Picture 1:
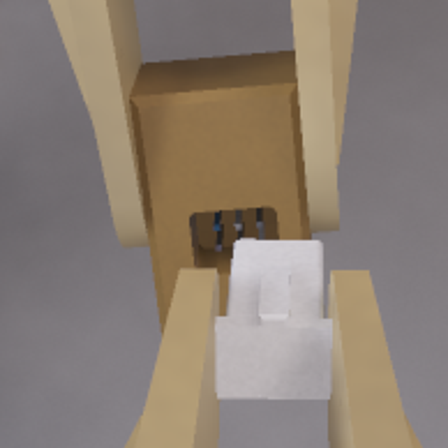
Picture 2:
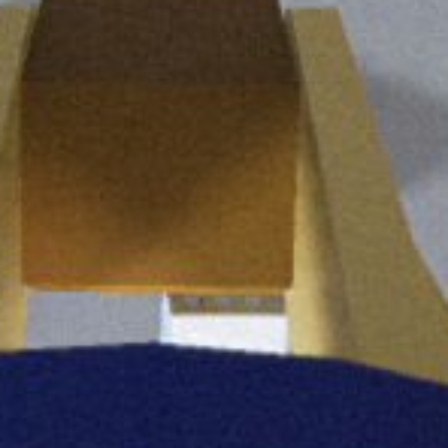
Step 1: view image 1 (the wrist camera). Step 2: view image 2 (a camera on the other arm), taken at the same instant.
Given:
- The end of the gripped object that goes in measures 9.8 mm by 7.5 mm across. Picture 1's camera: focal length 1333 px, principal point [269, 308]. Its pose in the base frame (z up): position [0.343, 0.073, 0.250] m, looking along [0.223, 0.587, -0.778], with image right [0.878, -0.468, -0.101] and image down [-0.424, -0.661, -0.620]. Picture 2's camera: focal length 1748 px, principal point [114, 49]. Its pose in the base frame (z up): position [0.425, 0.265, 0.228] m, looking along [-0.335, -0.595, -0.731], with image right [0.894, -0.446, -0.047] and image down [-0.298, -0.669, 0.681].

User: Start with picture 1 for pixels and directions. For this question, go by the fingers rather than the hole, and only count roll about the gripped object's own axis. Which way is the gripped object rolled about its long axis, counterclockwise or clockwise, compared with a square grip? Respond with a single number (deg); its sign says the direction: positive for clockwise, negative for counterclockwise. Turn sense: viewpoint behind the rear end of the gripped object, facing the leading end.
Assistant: 0
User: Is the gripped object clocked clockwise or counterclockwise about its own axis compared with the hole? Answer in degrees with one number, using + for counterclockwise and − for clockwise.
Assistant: -5
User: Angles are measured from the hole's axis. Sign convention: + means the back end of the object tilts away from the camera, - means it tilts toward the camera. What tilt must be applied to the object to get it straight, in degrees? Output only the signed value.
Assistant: -2
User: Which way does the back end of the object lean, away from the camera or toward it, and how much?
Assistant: Away from the camera, 2 degrees.
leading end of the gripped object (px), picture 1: [278, 269]
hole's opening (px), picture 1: [235, 241]
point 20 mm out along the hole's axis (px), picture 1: [230, 314]
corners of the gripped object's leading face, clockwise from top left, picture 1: [234, 238], [322, 239], [321, 300], [235, 299]
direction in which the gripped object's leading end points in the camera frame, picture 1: [0.03, -0.45, 0.89]
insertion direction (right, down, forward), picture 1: [0.00, -0.42, 0.91]
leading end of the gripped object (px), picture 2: [226, 292]
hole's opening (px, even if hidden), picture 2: [167, 206]
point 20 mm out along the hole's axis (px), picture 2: [164, 428]
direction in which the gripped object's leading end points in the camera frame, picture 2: [0.03, -0.95, -0.32]
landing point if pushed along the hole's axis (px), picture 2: [228, 204]
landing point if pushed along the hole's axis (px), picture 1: [278, 243]
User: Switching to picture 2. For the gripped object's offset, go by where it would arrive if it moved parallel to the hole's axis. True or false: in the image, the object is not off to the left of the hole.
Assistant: True
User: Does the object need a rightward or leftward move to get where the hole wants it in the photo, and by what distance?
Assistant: Leftward, 5 mm
